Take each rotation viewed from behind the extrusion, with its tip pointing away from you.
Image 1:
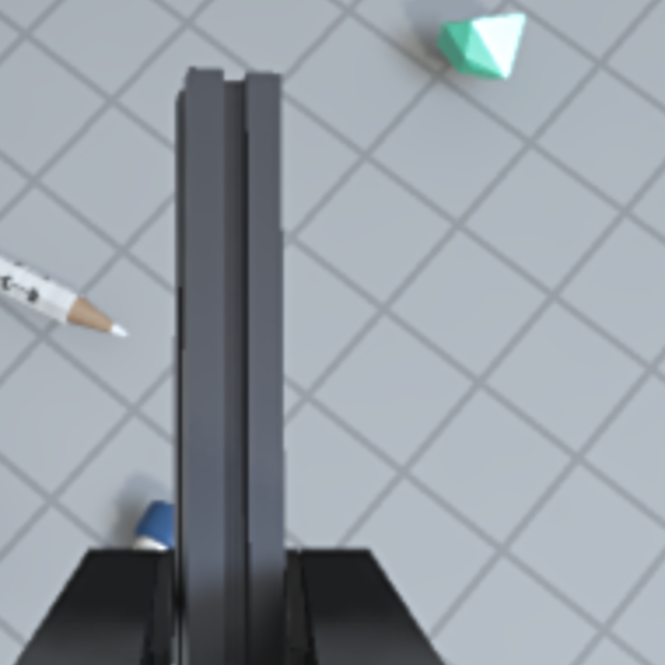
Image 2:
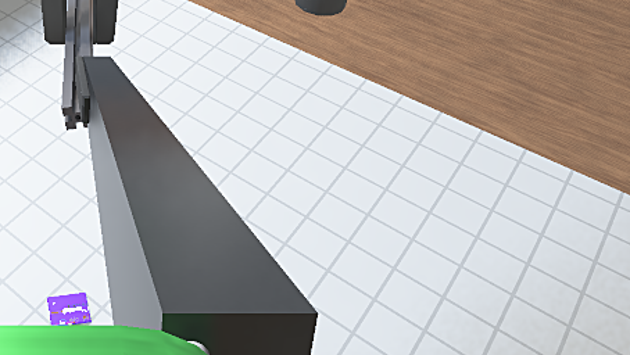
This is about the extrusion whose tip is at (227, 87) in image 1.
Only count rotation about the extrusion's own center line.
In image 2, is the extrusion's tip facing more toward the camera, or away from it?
toward
